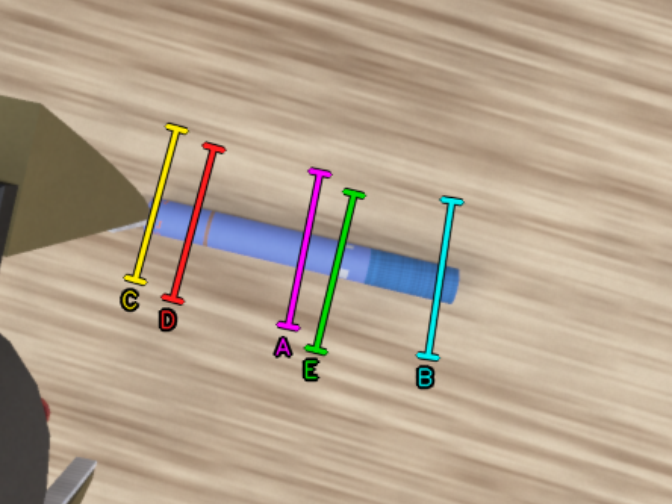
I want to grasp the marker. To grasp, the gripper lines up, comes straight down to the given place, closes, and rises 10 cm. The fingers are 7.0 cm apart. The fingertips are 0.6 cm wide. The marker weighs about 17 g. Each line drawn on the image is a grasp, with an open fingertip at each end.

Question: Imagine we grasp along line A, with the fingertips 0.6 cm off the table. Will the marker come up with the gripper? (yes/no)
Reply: yes
